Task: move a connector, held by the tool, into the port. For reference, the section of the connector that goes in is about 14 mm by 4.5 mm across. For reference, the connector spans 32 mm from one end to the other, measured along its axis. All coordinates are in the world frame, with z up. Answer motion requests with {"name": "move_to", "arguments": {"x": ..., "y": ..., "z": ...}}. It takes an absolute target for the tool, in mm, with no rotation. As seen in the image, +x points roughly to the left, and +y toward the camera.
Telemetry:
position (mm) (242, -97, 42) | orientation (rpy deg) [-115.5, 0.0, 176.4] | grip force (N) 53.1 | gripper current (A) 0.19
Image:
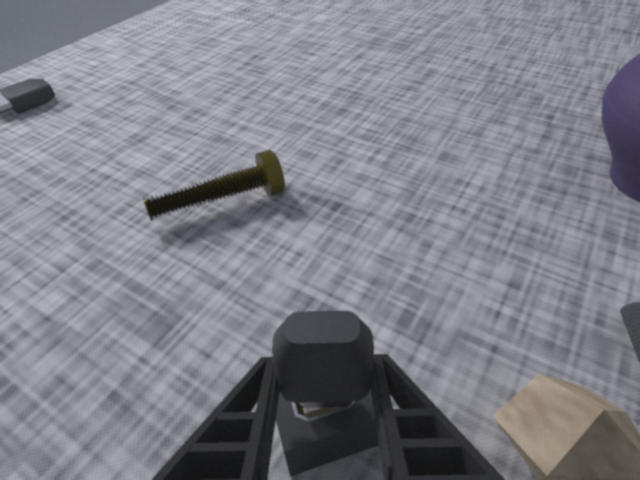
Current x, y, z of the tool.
(242, -97, 42)
